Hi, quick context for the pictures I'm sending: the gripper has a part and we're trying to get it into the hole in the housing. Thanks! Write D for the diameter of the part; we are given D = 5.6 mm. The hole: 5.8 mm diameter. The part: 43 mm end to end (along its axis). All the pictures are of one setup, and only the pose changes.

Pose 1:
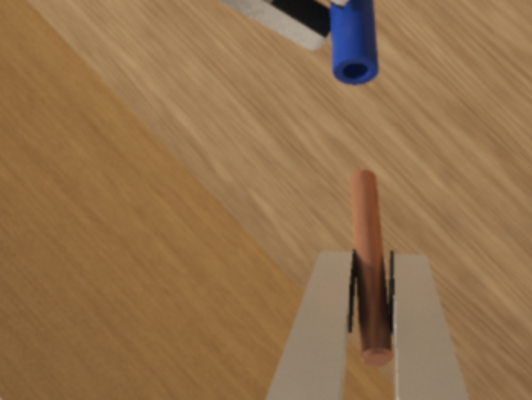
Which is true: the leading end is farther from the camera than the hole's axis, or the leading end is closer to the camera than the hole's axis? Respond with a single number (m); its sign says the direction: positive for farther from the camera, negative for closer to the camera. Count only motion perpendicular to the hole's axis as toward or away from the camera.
0.0069

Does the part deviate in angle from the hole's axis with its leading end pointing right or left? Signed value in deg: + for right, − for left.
-0.8

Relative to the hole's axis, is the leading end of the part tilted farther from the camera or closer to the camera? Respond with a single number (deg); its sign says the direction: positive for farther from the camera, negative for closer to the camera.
13.7

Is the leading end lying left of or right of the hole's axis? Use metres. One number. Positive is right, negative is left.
0.0004

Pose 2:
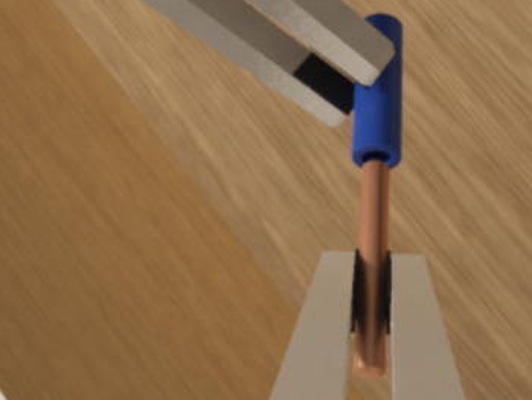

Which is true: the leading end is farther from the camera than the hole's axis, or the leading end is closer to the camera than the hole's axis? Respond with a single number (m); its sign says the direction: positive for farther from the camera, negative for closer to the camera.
0.0012

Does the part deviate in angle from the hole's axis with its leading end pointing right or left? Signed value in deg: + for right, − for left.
0.0

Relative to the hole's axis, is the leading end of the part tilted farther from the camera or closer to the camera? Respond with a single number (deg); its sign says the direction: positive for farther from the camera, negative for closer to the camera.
-0.4

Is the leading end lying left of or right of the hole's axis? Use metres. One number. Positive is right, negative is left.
0.0000

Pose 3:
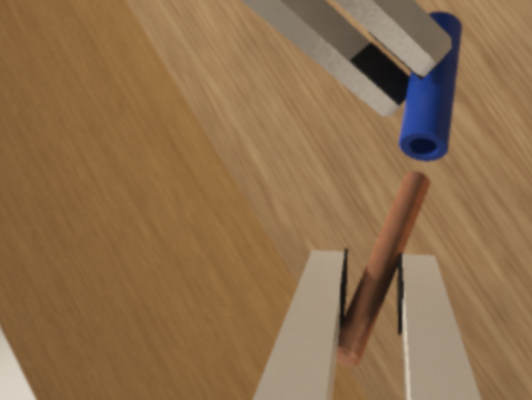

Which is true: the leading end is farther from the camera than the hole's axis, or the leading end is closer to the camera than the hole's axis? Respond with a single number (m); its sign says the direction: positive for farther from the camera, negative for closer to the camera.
0.0037

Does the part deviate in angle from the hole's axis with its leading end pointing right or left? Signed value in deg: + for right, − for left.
11.1

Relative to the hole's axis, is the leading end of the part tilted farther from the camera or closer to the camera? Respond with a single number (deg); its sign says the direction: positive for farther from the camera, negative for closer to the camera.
4.5

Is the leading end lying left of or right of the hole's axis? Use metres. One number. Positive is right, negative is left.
-0.0001

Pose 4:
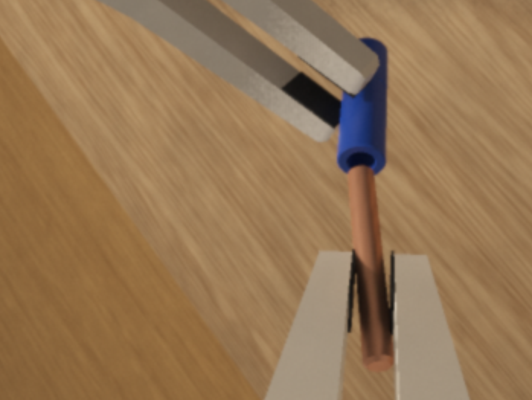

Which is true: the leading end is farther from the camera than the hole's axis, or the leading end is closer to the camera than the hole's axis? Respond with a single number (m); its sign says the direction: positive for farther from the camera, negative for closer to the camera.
0.0012

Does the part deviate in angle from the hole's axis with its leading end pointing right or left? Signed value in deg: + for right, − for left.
-6.6

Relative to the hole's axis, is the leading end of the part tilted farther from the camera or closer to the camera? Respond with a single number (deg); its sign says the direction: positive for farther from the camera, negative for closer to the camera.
-2.6

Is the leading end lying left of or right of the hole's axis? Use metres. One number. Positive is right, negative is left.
0.0000

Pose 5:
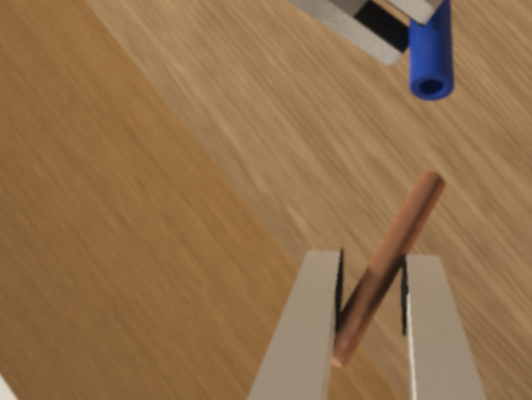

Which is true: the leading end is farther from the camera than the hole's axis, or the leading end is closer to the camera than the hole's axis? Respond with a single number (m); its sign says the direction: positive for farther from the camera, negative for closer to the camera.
-0.0044

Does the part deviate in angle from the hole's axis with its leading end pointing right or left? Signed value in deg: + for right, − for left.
25.7

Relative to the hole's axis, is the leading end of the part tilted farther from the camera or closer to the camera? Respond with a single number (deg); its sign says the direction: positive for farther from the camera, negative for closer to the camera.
3.7

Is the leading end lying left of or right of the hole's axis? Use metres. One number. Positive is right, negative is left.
0.0002
